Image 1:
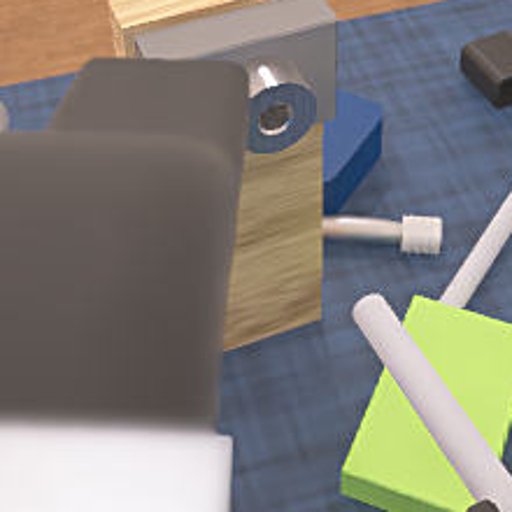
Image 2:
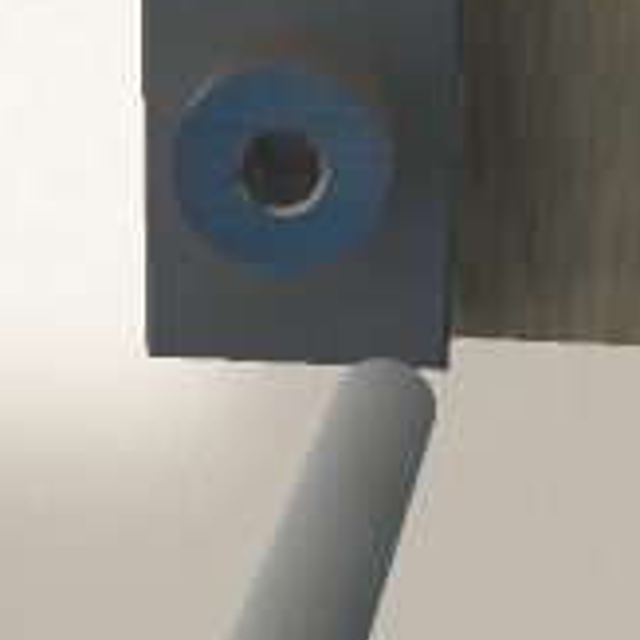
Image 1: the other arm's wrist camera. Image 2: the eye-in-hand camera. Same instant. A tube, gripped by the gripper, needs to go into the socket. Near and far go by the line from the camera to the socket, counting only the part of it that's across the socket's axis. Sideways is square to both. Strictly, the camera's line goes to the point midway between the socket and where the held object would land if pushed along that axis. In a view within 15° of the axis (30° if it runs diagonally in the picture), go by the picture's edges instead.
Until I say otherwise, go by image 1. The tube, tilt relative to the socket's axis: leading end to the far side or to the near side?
Far side
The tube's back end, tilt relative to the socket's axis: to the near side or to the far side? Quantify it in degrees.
Near side, 5 deg
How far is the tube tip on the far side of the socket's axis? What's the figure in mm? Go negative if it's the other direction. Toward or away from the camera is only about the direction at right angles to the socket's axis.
13.2
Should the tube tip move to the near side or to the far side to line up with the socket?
Near side
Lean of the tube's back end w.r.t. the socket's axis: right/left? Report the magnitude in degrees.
Right, 3 deg
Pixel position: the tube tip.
(368, 308)
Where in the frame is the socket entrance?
(276, 119)
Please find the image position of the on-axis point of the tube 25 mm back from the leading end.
(423, 387)
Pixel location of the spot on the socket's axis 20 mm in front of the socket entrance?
(307, 170)
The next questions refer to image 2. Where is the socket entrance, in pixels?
(280, 171)
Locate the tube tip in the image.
(384, 406)
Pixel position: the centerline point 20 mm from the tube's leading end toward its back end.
(339, 530)
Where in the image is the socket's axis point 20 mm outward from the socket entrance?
(257, 244)
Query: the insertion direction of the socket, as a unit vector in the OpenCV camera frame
[0.05, -0.33, 0.94]
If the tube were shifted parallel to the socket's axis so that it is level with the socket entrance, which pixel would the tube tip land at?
(414, 171)
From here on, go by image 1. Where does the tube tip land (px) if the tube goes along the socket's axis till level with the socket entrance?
(279, 158)
